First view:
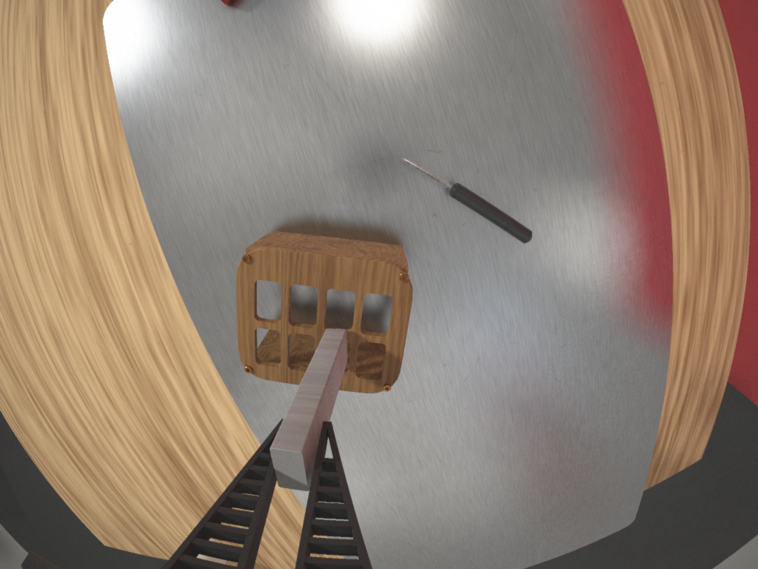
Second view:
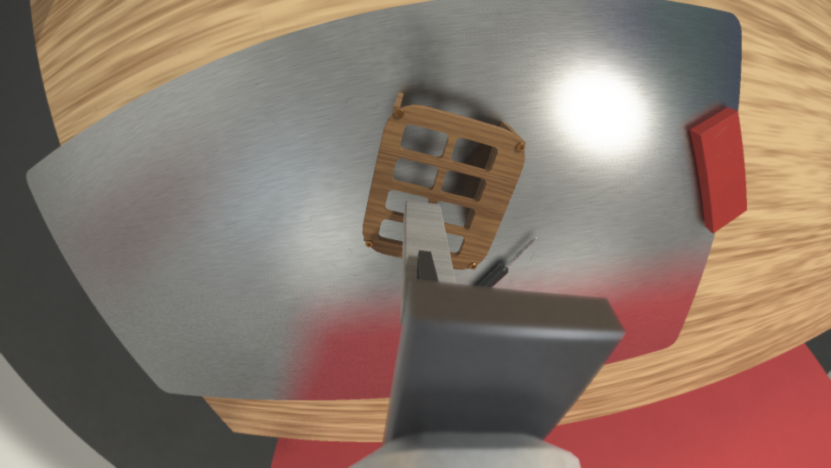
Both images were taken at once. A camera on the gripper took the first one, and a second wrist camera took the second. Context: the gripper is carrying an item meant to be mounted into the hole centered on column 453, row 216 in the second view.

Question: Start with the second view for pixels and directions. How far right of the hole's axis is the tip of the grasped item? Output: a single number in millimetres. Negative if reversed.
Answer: -15.9

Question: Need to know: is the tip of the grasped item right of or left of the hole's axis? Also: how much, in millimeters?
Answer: left, 15.9 mm

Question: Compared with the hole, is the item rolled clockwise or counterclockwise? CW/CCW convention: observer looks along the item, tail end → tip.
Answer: counterclockwise

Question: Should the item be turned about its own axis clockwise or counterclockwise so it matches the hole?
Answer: clockwise

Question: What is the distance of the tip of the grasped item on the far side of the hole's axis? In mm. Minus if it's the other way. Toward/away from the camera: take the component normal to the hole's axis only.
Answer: -5.9

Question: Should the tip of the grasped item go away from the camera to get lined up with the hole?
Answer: yes

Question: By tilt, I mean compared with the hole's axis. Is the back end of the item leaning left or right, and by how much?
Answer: Right, 2°

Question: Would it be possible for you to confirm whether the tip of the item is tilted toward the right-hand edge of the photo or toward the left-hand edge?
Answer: It is tilted toward the left-hand edge.

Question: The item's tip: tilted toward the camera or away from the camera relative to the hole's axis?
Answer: away

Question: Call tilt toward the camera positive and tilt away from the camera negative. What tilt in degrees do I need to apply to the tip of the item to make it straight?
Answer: +4°

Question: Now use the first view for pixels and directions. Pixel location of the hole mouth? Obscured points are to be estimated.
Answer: [339, 311]

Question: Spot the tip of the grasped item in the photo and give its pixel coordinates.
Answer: [336, 345]

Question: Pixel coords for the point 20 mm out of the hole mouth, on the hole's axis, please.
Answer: [334, 330]

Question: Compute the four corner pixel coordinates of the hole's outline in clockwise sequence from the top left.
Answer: [326, 288], [356, 291], [351, 333], [323, 330]

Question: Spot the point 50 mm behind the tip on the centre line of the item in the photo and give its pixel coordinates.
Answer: [313, 408]

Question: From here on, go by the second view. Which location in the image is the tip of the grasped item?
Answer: [421, 211]

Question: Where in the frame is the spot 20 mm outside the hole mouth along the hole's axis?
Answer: [457, 236]

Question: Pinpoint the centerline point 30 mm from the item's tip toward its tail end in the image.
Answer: [424, 238]

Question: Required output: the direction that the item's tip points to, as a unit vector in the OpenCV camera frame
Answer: [-0.02, -0.47, 0.88]

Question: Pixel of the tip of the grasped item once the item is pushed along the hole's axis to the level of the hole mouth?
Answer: [421, 209]

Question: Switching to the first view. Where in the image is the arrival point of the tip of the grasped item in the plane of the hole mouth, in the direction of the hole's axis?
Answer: [337, 343]

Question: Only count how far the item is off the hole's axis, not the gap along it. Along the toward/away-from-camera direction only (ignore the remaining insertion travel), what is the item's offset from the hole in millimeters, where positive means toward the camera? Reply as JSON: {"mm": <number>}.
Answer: {"mm": -16.8}

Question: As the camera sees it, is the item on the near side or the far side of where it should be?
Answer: the far side
